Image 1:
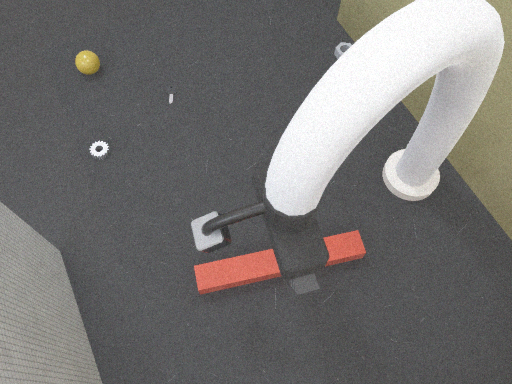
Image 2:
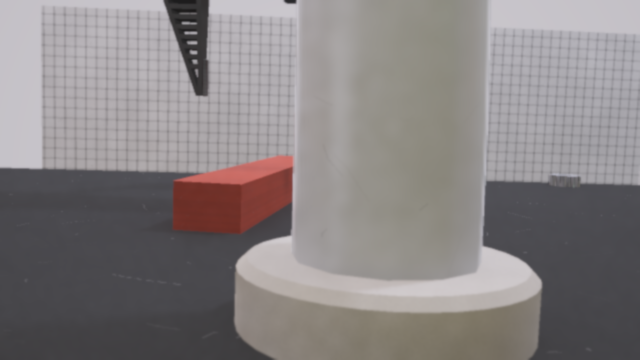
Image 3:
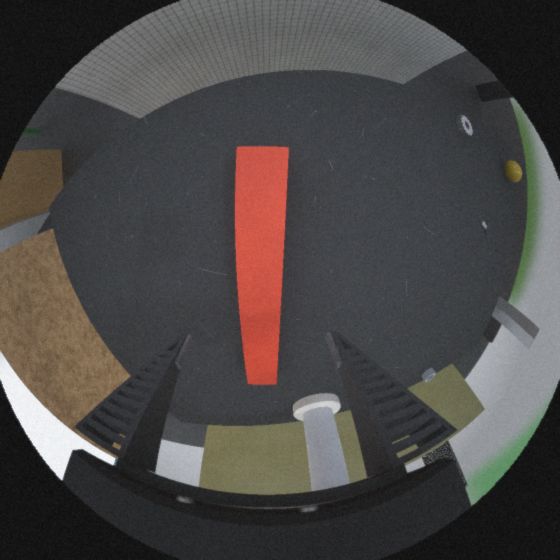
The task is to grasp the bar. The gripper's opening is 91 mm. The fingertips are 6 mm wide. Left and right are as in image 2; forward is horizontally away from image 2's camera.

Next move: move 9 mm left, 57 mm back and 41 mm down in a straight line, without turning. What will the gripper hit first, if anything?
Nothing
